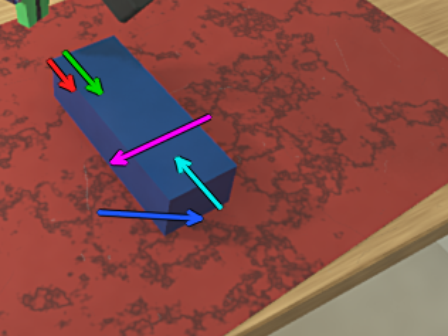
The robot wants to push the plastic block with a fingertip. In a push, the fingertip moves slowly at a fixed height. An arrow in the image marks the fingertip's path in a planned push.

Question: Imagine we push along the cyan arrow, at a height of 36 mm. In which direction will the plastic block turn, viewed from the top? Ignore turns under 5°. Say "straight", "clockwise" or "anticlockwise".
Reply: straight
